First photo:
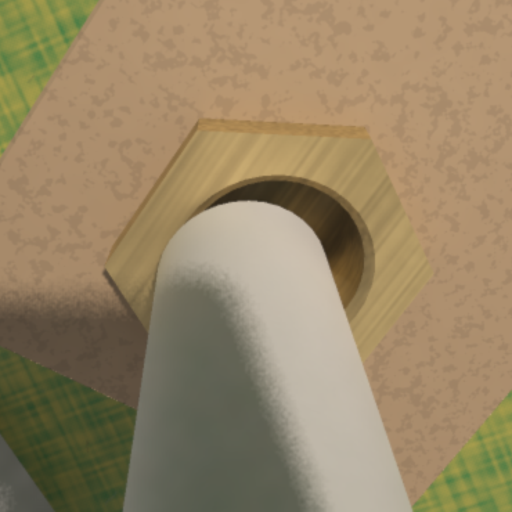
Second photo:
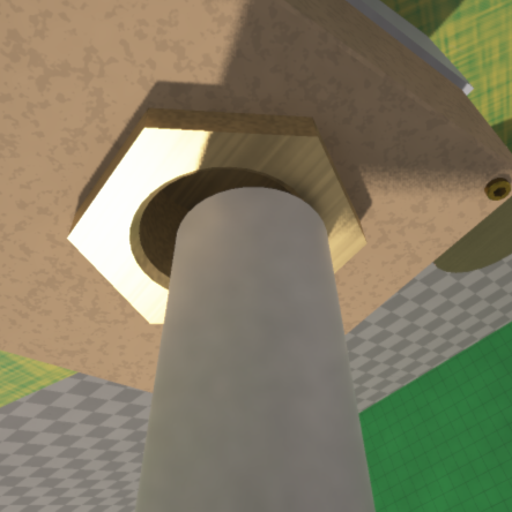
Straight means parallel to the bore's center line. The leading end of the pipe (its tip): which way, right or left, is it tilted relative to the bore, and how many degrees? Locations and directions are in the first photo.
Left, 3°
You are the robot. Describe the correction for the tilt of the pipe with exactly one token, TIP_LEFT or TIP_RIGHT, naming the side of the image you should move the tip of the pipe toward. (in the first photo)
TIP_RIGHT
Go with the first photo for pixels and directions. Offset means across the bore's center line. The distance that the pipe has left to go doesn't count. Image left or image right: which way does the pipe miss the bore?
Image left
